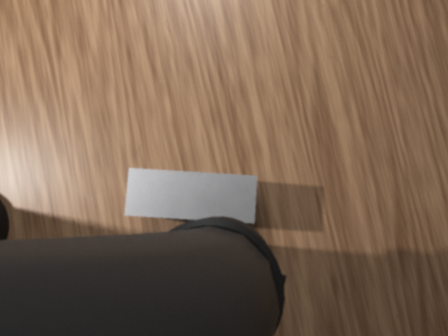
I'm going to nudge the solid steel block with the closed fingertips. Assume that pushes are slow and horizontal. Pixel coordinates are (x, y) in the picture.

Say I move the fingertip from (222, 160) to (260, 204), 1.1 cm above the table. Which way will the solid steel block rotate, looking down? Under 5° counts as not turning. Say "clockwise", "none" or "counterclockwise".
clockwise
